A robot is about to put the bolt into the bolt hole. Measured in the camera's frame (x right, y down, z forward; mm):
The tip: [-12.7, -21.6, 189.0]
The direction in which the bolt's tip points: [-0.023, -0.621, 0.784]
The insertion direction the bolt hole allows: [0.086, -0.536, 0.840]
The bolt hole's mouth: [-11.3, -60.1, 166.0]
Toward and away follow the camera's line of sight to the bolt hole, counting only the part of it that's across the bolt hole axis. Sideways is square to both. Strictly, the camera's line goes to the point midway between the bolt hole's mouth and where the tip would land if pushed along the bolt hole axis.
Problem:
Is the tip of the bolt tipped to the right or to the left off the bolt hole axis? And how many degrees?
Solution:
8 degrees left

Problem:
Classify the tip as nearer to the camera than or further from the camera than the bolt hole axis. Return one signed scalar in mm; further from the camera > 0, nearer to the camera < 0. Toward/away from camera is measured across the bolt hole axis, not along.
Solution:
41.7

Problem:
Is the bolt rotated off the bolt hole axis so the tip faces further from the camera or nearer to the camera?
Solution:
Nearer

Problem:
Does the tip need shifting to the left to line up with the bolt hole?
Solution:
Yes
